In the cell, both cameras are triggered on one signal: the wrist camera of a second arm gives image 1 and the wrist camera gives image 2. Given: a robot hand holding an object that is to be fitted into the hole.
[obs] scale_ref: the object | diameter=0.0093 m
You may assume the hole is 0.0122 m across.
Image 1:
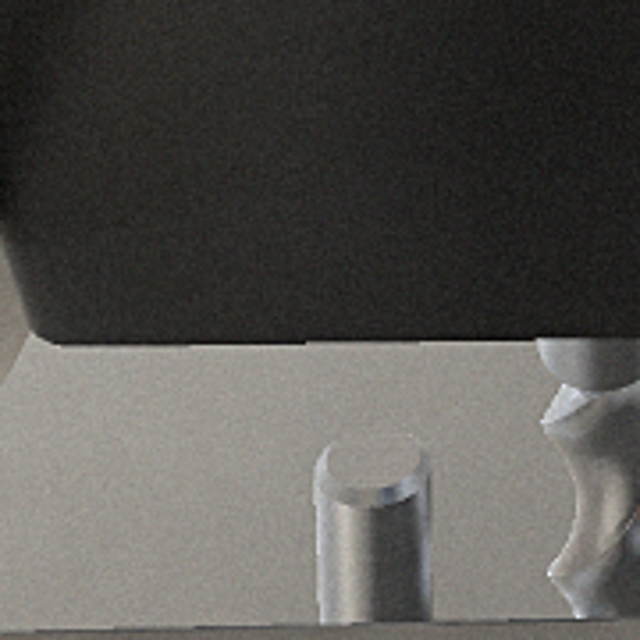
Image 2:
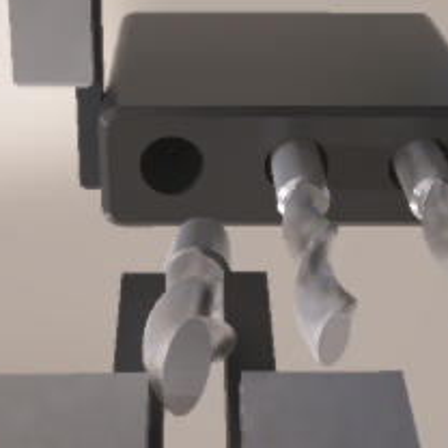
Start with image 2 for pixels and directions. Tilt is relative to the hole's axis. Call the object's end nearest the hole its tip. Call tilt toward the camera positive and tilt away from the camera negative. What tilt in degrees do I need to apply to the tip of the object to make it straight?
+20°
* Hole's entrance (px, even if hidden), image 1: (257, 213)
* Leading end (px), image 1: (373, 457)
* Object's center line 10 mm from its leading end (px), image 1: (375, 559)
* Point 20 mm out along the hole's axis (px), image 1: (290, 380)
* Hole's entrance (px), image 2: (172, 166)
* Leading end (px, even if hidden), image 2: (201, 244)
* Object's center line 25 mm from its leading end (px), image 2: (198, 269)
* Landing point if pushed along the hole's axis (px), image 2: (200, 167)
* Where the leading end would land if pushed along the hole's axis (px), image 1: (335, 210)
